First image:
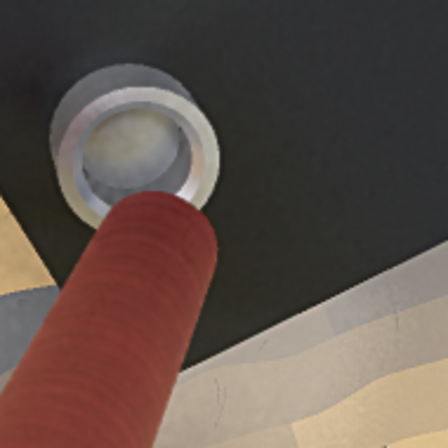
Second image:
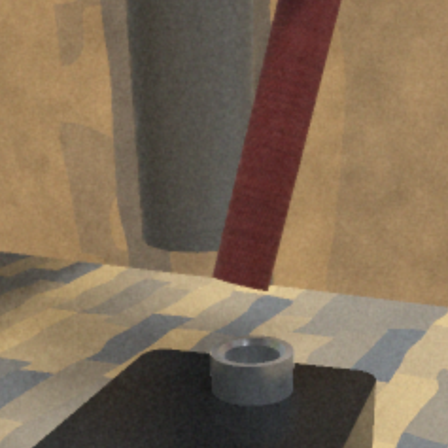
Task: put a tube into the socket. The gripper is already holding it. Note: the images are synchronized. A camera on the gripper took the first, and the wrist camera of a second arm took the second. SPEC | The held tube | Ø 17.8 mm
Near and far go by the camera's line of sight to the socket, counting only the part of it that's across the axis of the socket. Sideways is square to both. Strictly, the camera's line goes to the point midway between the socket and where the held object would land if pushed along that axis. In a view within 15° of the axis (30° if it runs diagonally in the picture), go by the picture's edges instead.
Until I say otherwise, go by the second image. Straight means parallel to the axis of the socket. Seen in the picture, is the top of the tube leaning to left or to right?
right
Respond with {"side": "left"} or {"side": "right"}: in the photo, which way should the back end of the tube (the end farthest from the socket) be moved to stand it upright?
{"side": "left"}
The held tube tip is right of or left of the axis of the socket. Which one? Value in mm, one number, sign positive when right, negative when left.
-3
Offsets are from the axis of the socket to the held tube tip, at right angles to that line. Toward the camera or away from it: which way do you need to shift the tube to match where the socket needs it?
Toward
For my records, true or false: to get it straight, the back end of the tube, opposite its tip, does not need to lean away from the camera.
True
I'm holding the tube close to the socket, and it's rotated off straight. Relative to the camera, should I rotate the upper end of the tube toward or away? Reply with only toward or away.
toward
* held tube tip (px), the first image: [157, 247]
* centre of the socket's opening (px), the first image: [139, 164]
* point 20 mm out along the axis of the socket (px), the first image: [161, 213]
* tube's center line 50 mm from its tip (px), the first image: [75, 424]
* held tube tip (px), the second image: [240, 283]
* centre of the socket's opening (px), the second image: [251, 350]
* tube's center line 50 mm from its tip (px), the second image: [280, 117]
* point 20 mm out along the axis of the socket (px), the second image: [250, 289]
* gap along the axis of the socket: 21 mm
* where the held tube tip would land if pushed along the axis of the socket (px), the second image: [241, 345]
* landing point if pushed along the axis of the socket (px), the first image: [135, 194]
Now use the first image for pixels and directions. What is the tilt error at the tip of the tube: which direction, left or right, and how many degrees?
Right, 18°
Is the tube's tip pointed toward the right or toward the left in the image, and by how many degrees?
Toward the right, 18°
